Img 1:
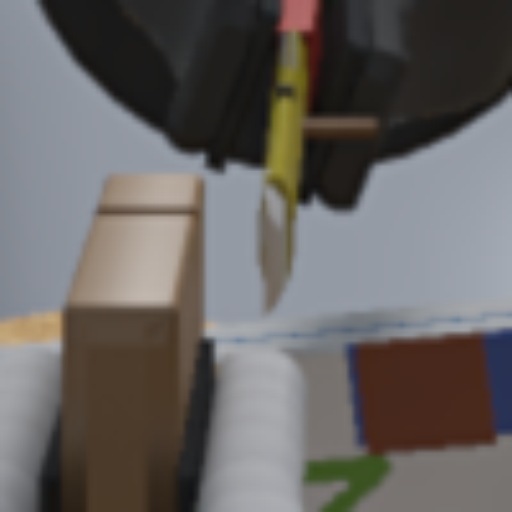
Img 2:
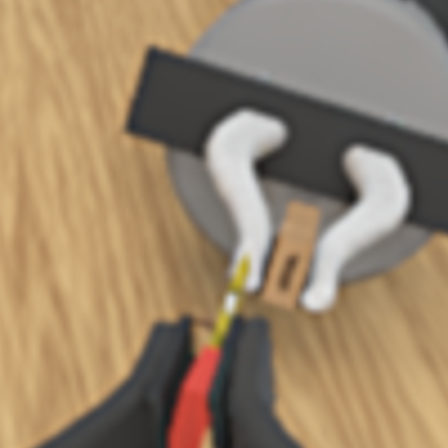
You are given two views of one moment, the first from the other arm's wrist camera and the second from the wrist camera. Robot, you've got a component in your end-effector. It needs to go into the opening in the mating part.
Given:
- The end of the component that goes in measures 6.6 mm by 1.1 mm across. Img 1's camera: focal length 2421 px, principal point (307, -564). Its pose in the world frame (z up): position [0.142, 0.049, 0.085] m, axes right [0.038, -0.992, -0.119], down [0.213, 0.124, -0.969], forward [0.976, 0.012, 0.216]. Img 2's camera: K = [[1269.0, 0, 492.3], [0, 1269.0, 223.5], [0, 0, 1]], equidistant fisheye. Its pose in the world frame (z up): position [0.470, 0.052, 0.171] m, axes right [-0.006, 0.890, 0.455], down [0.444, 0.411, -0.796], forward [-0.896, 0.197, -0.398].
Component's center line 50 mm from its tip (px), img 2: (204, 385)
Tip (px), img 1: (273, 264)
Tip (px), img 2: (245, 264)
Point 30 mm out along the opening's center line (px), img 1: (187, 133)
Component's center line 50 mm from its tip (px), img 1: (294, 57)
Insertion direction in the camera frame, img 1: [-0.01, -0.02, -1.00]
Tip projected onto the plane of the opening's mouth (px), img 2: (246, 261)
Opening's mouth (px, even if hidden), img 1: (154, 270)
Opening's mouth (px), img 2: (287, 273)

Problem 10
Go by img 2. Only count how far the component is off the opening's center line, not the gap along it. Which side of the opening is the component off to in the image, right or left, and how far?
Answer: Left, 6.9 mm

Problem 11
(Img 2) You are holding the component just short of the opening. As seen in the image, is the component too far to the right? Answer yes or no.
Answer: No
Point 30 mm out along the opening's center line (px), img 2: (272, 341)
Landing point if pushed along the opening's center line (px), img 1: (272, 273)

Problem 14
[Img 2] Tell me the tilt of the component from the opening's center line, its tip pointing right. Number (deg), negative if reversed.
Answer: 0
